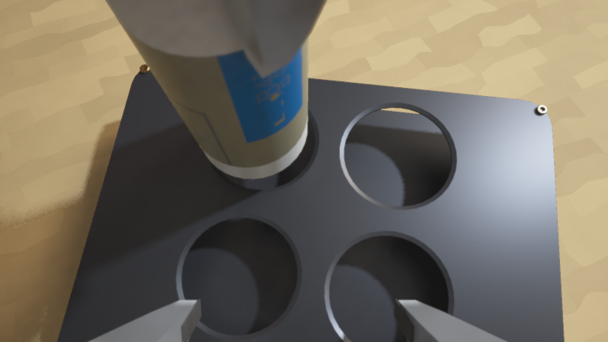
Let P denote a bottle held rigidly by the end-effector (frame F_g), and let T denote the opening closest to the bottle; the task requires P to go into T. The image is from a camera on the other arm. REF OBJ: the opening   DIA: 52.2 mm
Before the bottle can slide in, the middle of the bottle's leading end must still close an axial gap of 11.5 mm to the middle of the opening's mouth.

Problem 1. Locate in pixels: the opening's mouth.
(262, 138)
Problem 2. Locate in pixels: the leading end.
(253, 130)
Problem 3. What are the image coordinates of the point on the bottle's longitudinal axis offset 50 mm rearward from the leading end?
(232, 55)
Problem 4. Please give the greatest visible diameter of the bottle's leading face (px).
98 px
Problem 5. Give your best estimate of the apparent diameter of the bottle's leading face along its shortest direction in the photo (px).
88 px
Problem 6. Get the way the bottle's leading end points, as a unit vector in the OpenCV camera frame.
[0.02, 0.26, 0.97]
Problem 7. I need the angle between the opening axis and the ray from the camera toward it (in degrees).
28°
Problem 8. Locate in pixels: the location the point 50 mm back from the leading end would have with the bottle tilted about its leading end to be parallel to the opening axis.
(232, 55)
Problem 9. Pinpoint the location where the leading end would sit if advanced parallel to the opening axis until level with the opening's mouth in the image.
(257, 141)
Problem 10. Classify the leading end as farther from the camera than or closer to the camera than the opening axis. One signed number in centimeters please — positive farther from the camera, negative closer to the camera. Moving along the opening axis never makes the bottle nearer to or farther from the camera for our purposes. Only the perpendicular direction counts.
-0.07
